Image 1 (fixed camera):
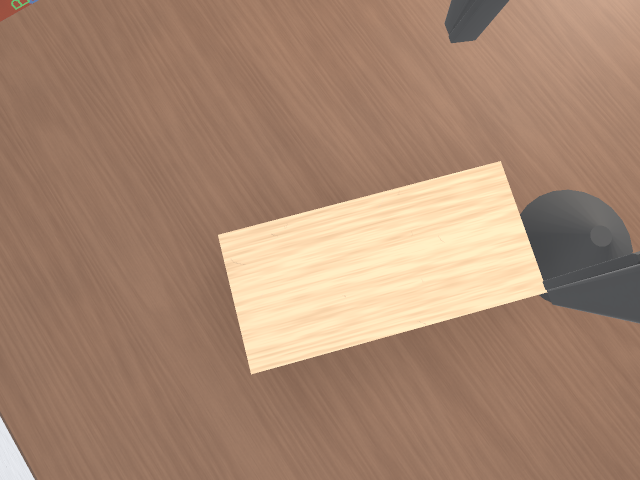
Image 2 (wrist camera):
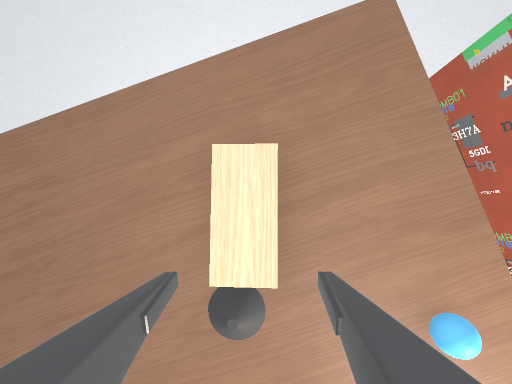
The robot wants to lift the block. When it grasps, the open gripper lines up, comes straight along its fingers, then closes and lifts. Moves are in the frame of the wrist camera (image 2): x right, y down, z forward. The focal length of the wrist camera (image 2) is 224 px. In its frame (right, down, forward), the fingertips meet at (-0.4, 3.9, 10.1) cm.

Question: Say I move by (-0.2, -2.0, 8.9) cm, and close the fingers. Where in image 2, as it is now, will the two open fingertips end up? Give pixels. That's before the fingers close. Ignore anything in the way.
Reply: (211, 214) and (285, 213)

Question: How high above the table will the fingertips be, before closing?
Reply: 2.4 cm

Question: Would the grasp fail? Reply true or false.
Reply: false
